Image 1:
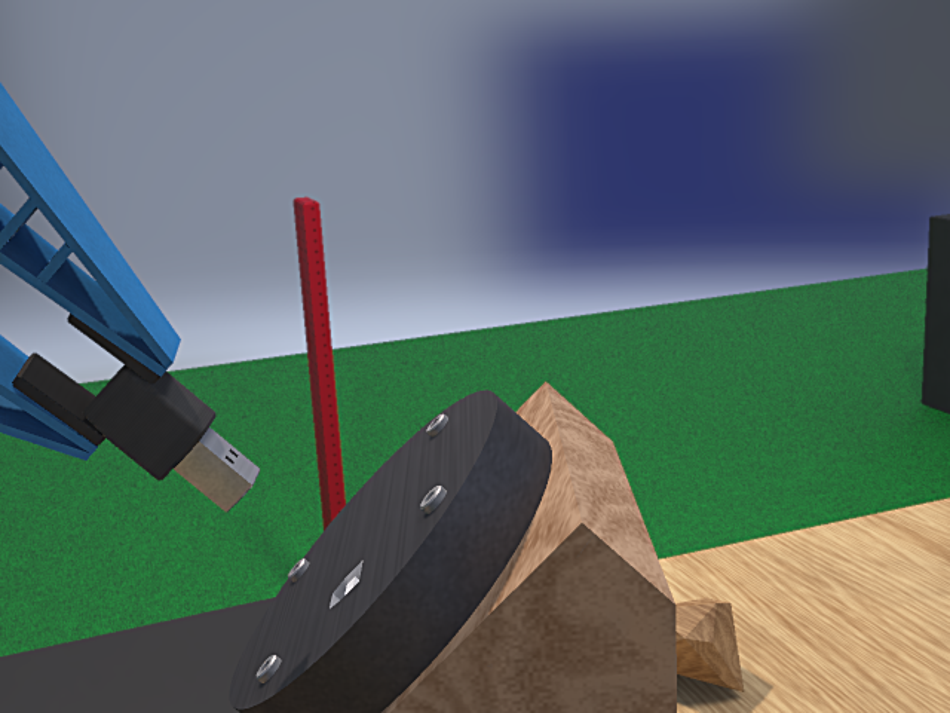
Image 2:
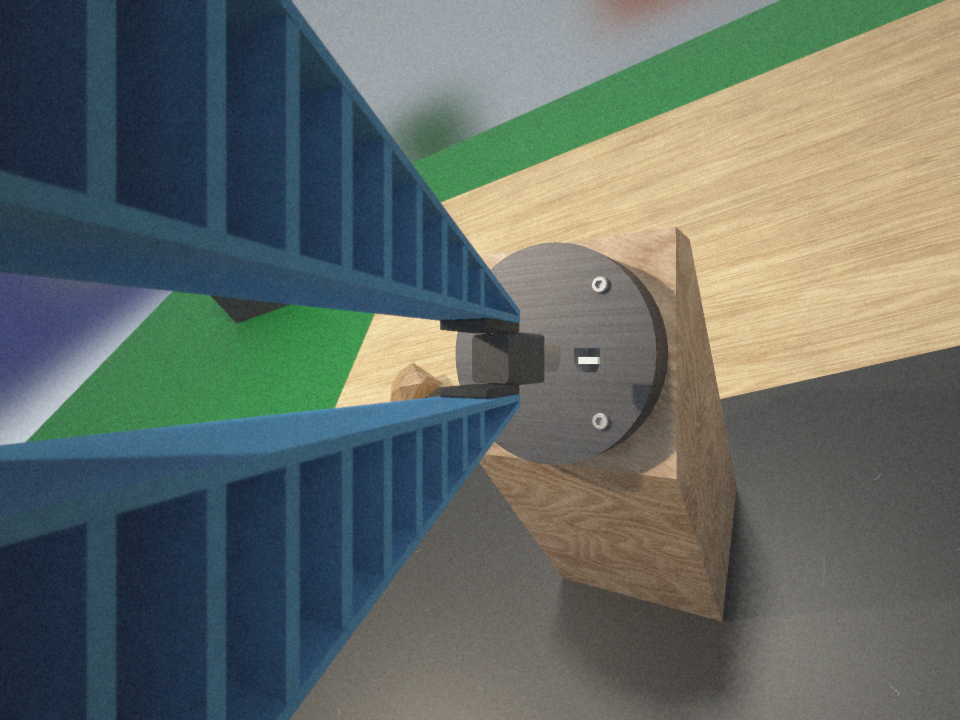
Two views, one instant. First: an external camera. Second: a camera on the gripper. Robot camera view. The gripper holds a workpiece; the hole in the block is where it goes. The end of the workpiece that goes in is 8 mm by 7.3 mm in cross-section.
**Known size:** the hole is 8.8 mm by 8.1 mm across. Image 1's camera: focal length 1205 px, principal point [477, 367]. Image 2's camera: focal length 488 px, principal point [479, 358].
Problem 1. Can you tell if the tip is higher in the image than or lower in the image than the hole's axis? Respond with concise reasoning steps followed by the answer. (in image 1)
Tip at [243, 492], hole at [346, 585]
Gap along the axis ≈ 24.2 mm
Pushed straight in, it lands at [349, 579]
Its miss has a component of 6.8 px up in the image
Scale that way ≈ 5.8 px/mm
Offset = 6.8 / 5.8 = 1.2 mm
Answer: higher

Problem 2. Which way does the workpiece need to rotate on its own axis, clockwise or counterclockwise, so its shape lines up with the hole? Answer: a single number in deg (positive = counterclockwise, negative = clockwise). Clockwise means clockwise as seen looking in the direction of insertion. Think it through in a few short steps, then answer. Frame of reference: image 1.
Across its tip, its midline runs from [230, 506] to [257, 477]
Matched to the hole, that would run from [230, 506] to [257, 477]
So it's rolled about 0°
Answer: 0

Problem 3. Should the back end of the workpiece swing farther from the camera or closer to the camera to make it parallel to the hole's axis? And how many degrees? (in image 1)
0 deg

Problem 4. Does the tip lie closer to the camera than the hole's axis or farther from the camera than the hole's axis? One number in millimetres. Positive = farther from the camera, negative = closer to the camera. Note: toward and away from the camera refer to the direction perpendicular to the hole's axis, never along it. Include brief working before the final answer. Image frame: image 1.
Image 1: tip at [243, 492], hole at [346, 585]
Image 2: tip at [547, 358], hole at [587, 360]
Let g be the gap along the axis, d the offset away from image 1's camera, and s the offset downward in image 1
s ≈ -1.2 mm
In image 1 it looks 23.9 mm out along the axis: 0.98 g + 0.22 d = 23.9
In image 2 it looks 10.8 mm out along the axis: 0.38 g + 0.86 d - 0.35 s = 10.8
Solving: g = 24.1 mm, d = 1.4 mm
Answer: 1.4
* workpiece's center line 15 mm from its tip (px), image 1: [176, 436]
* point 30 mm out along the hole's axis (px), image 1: [213, 476]
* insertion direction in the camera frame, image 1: [0.73, 0.65, 0.19]
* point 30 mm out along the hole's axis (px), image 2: [543, 360]
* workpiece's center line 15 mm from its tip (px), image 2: [520, 358]
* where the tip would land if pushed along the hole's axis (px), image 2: [582, 358]

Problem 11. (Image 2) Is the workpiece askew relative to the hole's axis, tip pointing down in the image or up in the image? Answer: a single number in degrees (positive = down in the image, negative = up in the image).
0

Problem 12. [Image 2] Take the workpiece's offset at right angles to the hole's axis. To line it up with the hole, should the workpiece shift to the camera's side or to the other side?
the camera's side
